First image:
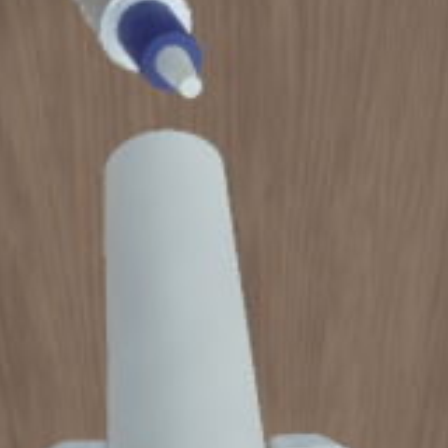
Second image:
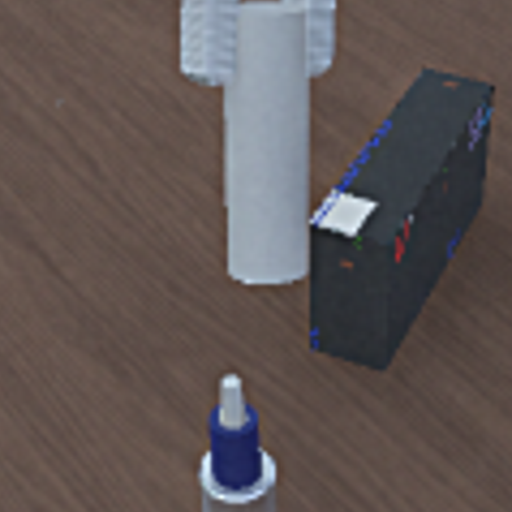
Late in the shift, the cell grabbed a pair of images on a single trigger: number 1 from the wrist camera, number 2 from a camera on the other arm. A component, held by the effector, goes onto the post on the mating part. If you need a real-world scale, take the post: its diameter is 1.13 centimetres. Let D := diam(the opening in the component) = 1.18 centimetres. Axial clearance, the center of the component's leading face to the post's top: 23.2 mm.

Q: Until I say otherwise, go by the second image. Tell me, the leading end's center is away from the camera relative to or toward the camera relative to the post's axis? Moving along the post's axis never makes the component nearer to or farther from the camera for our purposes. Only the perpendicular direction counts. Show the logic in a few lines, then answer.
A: The second image: leading end at (268, 271), post at (230, 381)
The first image: leading end at (164, 172), post at (191, 87)
Let g be the gap along the axis, d the offset away from the second image's camera, and s the offset to the right in the second image
s ≈ 8.5 mm
In the second image it looks 20.7 mm out along the axis: 0.7 g + 0.71 d - 0.02 s = 20.7
In the first image it looks -9.4 mm across the axis (right is positive): -0.91 d - 0.42 s = -9.4
Solving: g = 23.3 mm, d = 6.4 mm
Answer: Away

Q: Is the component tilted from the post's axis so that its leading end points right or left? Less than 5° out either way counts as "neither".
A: neither

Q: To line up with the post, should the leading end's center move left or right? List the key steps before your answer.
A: Leading end at (268, 271), post at (230, 381)
Gap along the axis ≈ 23.2 mm
Pushed straight on, it lands at (271, 357)
Its miss has a component of 41.7 px right
Scale that way ≈ 4.92 px/mm
Offset = 41.7 / 4.92 = 8.5 mm
Answer: Left

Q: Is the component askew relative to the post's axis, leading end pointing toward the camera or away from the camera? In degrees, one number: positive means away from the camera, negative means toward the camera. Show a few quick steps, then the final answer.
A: If it were straight, the component would be seen about 49° from end-on
It's seen about 70° from end-on
Its rear end leans 70 - 49 = 21° away from the camera, so its leading end points toward the camera
Answer: -21
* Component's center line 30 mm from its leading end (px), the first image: (180, 375)
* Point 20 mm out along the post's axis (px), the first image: (233, 144)
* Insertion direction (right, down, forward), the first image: [-0.29, -0.44, 0.85]
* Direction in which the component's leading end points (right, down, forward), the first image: [-0.08, -0.69, 0.72]
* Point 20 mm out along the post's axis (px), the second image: (225, 307)
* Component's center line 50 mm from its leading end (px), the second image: (264, 13)
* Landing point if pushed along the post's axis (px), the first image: (123, 101)

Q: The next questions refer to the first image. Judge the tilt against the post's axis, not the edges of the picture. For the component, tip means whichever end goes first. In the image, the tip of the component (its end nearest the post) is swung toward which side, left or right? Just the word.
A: right

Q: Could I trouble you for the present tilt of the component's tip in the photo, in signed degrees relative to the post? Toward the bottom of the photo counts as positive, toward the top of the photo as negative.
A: -17°

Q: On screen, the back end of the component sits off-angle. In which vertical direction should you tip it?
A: Up
